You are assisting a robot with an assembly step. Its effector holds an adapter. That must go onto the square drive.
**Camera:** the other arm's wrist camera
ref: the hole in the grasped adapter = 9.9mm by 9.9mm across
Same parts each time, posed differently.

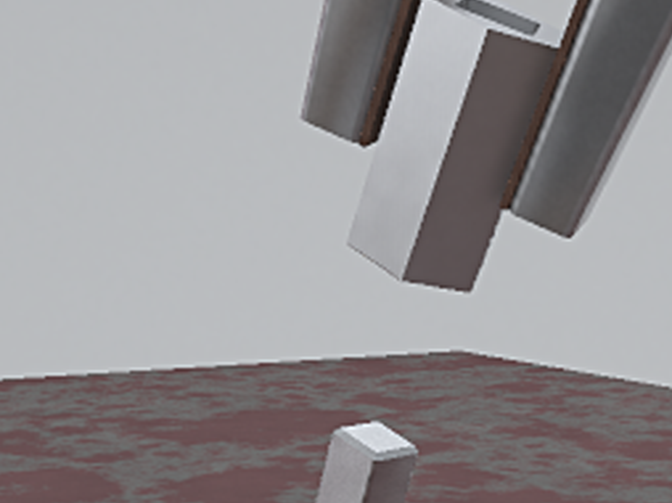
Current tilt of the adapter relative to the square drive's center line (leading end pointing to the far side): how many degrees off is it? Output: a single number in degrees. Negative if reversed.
5
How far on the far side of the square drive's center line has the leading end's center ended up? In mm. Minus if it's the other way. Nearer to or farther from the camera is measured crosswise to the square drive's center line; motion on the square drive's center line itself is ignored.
-1.8
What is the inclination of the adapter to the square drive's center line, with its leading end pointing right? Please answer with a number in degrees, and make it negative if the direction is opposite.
-4
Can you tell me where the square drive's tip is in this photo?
(377, 436)
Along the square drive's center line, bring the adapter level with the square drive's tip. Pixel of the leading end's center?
(367, 439)
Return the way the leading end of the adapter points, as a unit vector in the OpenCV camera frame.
[-0.31, 0.78, 0.55]

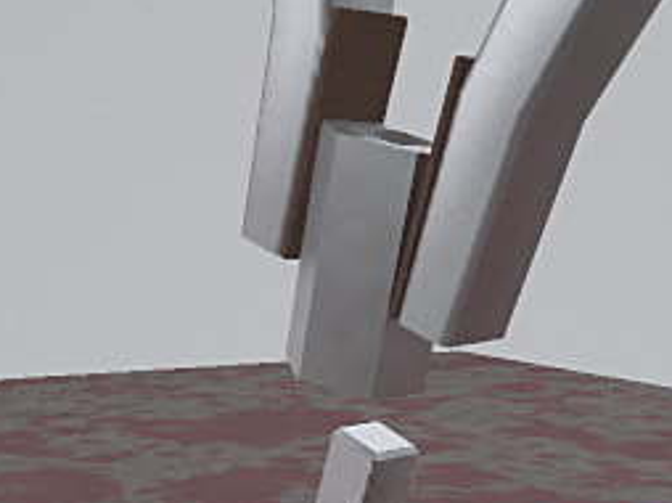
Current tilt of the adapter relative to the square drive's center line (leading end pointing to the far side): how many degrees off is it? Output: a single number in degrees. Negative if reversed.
-3
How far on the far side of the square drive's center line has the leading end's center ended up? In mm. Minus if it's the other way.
-5.8
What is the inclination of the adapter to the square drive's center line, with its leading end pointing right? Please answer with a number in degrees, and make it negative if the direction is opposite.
4
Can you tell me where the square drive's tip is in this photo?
(377, 436)
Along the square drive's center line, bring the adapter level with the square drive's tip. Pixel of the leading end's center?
(336, 443)
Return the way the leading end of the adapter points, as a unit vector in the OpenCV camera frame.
[-0.19, 0.88, 0.43]

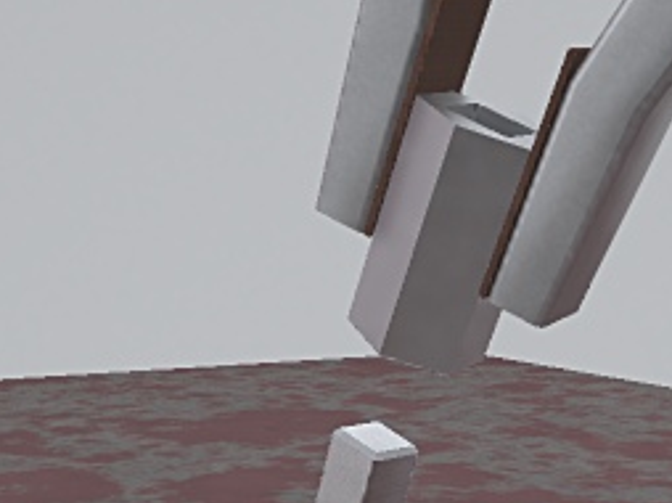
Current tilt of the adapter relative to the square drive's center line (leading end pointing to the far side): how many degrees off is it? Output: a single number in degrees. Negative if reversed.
3
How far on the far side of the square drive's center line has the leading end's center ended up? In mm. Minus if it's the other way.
1.7
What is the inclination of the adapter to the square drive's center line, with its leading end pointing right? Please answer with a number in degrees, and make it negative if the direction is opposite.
-4
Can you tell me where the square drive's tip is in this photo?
(377, 436)
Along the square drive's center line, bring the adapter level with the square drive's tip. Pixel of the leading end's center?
(389, 435)
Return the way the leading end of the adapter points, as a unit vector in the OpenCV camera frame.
[-0.30, 0.79, 0.53]

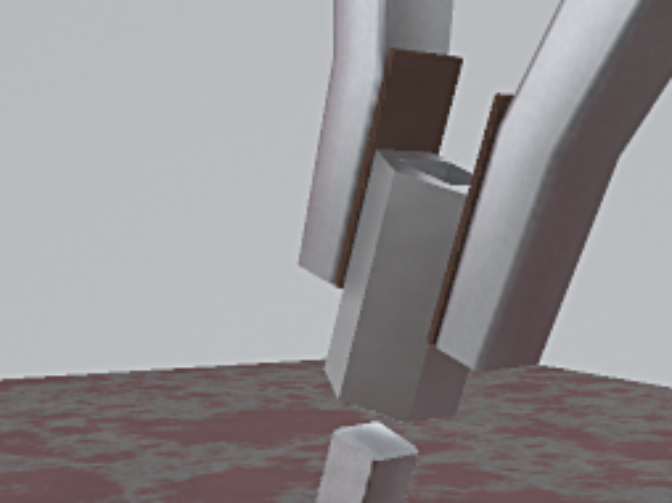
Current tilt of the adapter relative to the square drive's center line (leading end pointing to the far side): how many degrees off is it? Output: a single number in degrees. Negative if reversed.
0
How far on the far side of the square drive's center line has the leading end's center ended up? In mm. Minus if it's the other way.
0.0
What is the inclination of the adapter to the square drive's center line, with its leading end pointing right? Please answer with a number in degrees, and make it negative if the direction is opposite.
0
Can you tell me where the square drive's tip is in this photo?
(377, 436)
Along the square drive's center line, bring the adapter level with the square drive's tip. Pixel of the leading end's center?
(377, 436)
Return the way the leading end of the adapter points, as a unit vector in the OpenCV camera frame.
[-0.25, 0.84, 0.48]

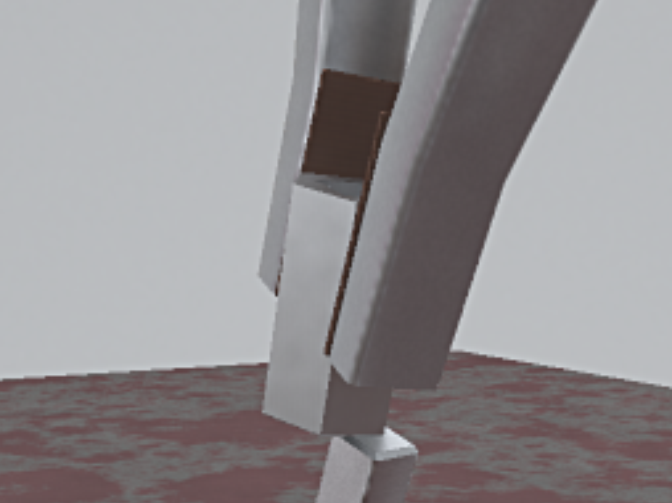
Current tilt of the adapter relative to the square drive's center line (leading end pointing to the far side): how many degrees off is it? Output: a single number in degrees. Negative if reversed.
-4
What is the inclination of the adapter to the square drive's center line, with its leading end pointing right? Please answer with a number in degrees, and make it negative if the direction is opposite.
5
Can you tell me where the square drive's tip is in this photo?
(377, 436)
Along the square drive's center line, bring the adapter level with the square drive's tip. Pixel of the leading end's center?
(324, 422)
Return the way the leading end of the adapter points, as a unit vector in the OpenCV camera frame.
[-0.18, 0.89, 0.42]

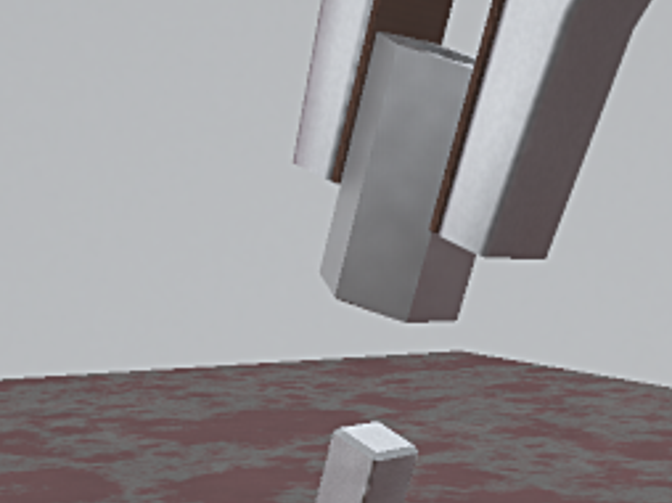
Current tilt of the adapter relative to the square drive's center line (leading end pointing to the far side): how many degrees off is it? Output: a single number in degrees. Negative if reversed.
-2
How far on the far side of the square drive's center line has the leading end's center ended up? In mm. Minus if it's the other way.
-1.9
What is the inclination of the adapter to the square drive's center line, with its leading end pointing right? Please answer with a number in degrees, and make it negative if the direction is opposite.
-1
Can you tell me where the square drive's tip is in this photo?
(377, 436)
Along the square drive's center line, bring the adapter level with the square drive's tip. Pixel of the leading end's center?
(352, 435)
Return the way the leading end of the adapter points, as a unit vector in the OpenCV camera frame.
[-0.26, 0.86, 0.45]

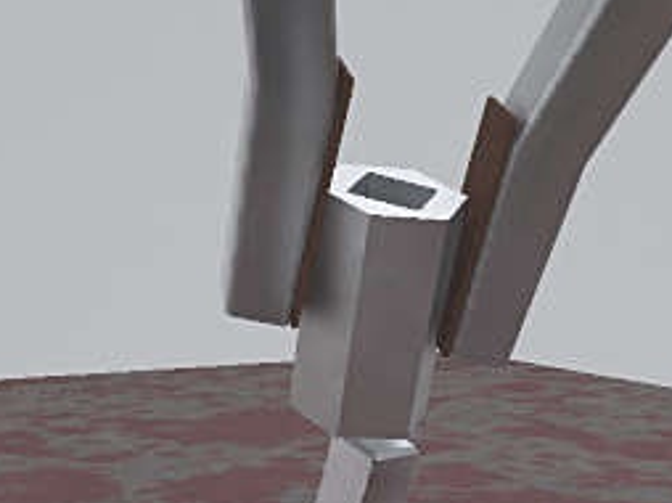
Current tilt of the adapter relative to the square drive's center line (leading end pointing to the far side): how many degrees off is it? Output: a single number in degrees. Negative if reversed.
6
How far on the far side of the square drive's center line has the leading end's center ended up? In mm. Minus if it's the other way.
-1.6
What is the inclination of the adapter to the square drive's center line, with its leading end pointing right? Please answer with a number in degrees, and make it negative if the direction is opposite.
5
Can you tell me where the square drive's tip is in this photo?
(377, 436)
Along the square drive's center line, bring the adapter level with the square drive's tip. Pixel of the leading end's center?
(351, 434)
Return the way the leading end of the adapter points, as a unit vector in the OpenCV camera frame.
[-0.16, 0.80, 0.57]

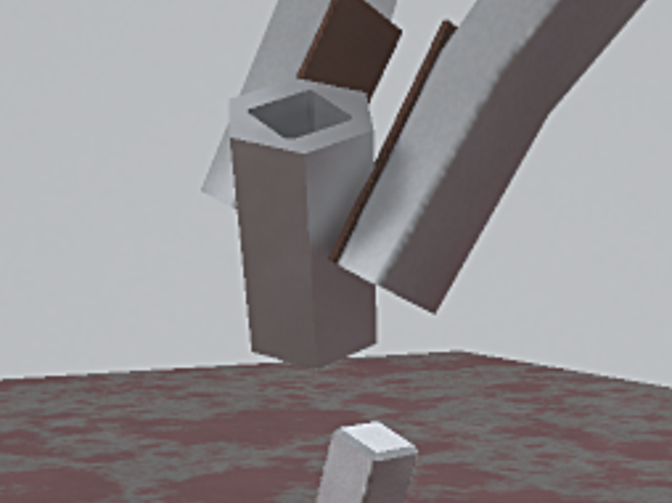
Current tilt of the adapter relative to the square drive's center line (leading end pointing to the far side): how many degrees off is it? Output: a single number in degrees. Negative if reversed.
17
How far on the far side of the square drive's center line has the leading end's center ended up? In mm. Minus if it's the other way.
3.0
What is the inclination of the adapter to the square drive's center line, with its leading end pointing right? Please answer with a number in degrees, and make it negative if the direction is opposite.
13
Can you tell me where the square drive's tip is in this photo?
(377, 436)
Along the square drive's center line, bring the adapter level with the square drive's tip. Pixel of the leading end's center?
(294, 406)
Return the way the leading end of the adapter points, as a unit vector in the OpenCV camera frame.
[-0.01, 0.70, 0.72]
